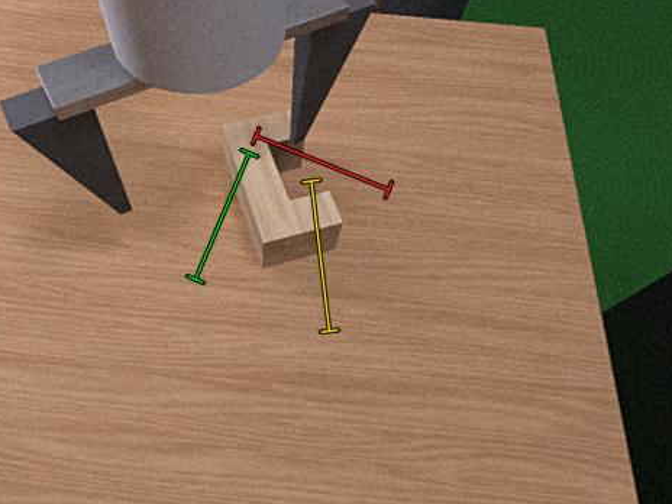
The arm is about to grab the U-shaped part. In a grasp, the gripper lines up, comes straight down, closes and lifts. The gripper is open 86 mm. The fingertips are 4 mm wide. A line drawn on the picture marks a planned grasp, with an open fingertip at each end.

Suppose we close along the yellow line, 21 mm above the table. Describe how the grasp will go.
It's held firmly, and lifts cleanly.
